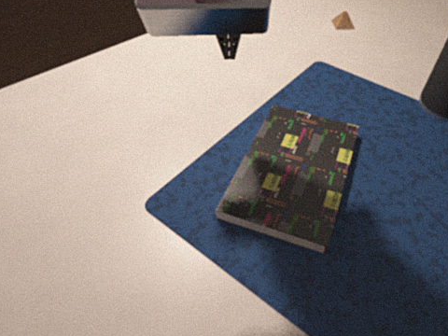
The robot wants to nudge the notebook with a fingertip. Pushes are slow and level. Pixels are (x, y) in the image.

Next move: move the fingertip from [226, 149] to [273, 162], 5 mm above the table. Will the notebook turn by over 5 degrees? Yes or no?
No
